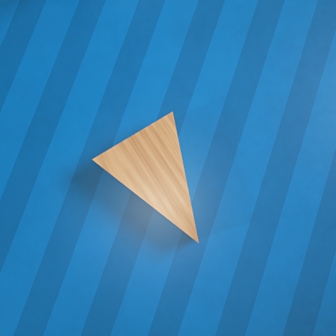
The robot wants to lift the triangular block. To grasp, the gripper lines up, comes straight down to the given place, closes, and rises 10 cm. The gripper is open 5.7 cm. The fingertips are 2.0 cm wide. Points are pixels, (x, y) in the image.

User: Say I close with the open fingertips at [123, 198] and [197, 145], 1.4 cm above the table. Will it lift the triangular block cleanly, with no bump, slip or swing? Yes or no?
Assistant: Yes
